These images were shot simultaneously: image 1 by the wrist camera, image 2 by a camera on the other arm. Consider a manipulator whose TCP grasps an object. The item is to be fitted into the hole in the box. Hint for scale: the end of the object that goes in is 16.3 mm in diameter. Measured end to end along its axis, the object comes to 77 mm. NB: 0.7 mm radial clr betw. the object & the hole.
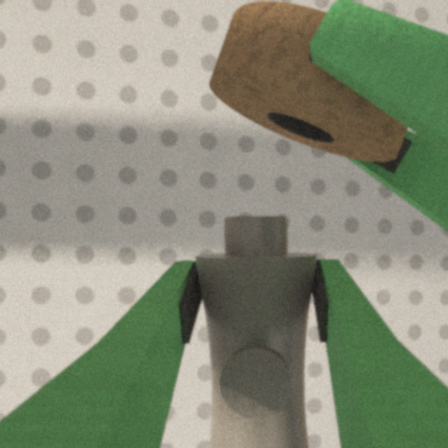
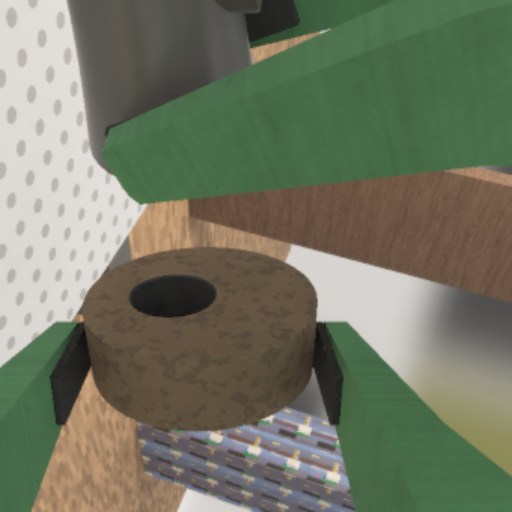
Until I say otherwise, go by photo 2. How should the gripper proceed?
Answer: Swing the object's back end 5° to the right and 21° further from the camera, pivoting on its leading end. Move the object 3.8 mm to the left and 2.0 mm nearer to the camera. Then slide it straight in.
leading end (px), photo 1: [255, 216]
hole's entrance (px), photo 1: [300, 128]
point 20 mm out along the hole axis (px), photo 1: [273, 202]
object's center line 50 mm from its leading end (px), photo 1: [258, 406]
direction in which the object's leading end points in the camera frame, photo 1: [-0.01, -0.99, -0.12]
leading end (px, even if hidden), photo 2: [183, 171]
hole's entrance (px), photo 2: [173, 294]
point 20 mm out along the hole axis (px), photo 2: [166, 203]
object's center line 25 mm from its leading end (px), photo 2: [162, 44]
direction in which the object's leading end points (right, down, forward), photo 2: [0.08, 0.56, 0.83]
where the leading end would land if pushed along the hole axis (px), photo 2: [190, 289]
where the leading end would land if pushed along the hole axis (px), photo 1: [291, 121]
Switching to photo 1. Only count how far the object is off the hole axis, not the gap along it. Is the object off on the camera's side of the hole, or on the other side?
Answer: the camera's side
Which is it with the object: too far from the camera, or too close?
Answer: Too close to the camera, 3.2 mm.
